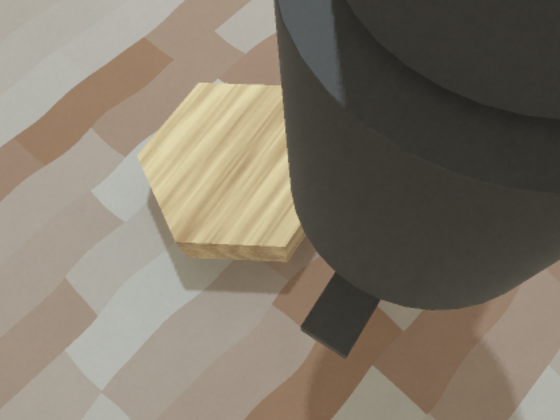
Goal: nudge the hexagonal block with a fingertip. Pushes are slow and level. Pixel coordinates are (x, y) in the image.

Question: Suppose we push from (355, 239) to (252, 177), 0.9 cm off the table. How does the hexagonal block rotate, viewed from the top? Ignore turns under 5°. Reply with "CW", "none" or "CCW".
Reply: none
